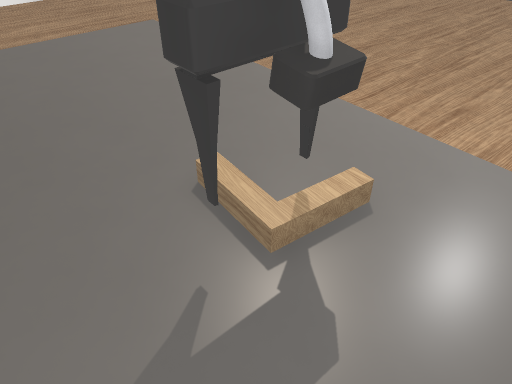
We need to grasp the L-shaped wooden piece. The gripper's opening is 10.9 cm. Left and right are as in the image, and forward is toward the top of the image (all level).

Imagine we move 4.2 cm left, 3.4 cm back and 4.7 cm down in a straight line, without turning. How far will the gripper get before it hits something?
About 5.4 cm
